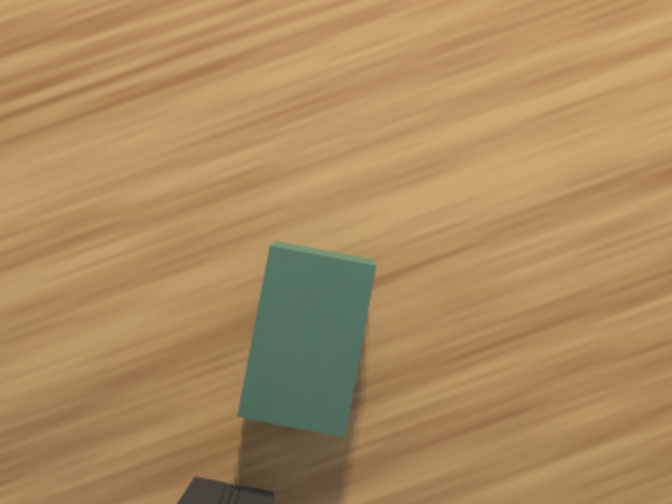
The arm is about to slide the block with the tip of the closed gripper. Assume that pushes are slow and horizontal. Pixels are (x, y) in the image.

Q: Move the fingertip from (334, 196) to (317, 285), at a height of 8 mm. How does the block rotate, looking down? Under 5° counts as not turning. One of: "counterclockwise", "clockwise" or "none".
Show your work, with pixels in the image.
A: In the image, it goes mostly down.
The center of mass is at (308, 333).
The push's line passes through the center of mass.
Pushing down, through the center of mass, slides it with almost no turn.
Answer: none
